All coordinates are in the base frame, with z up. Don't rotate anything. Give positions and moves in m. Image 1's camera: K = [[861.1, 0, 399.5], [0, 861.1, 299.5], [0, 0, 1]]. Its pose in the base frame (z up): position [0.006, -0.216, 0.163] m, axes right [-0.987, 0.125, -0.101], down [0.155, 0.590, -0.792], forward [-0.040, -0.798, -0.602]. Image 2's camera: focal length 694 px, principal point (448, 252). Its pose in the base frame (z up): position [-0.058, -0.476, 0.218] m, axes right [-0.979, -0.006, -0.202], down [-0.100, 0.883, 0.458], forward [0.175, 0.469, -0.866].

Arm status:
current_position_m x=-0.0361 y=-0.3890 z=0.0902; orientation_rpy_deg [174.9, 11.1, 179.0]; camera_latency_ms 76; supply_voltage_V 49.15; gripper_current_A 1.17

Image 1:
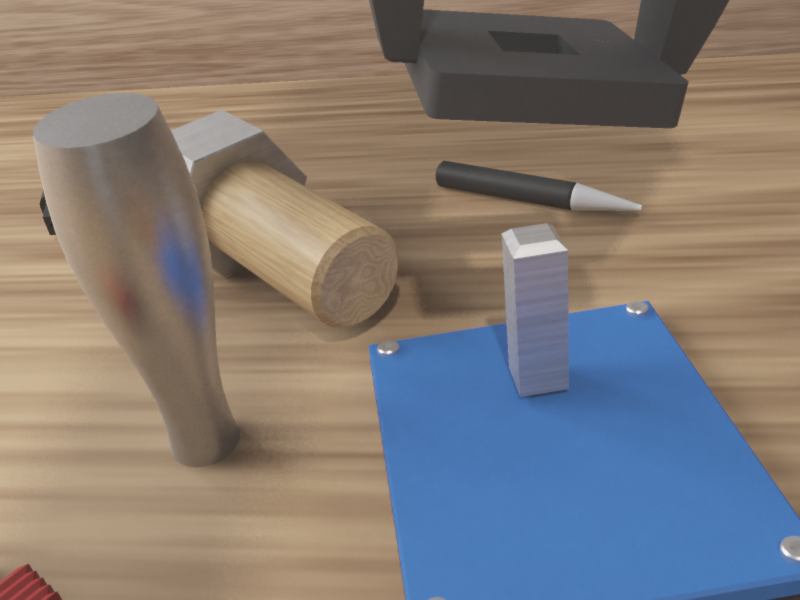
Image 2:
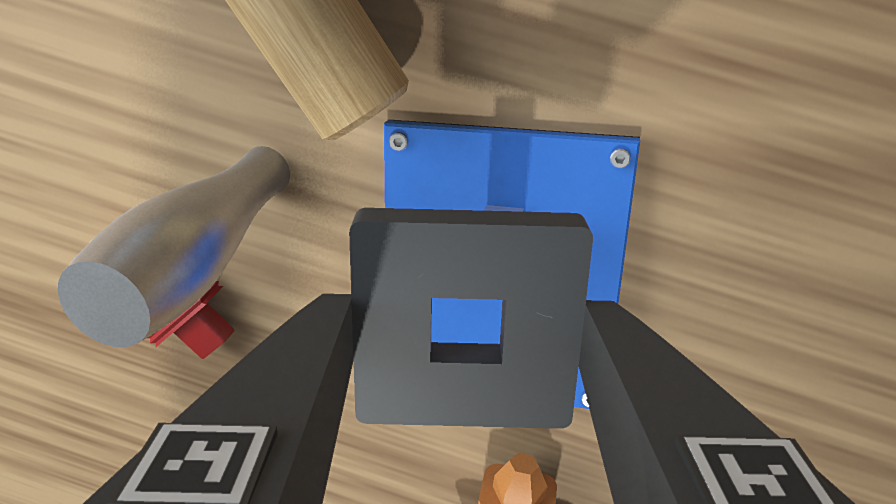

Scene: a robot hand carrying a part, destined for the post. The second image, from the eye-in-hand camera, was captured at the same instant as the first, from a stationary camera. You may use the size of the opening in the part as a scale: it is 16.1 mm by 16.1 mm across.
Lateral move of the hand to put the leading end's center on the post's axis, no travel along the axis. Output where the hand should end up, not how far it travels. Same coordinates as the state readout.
x=-0.0354 y=-0.3832 z=0.0907
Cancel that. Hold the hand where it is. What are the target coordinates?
x=-0.0361 y=-0.3890 z=0.0902
